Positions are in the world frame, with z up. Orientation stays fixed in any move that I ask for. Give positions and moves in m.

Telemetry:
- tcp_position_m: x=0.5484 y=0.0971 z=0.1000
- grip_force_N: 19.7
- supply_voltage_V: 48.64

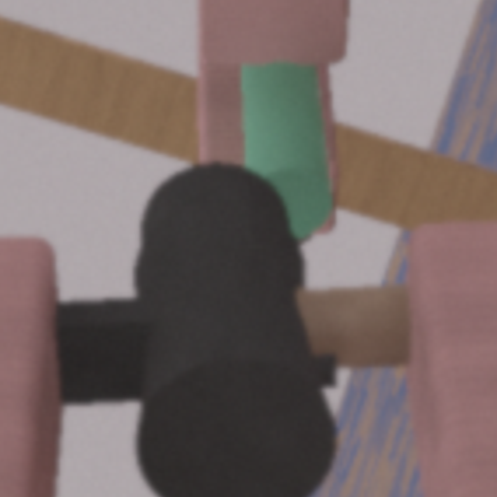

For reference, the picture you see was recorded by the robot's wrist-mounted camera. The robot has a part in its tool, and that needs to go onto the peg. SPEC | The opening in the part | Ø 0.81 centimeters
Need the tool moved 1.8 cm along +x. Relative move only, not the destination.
x=0.0180 y=0.0000 z=0.0000
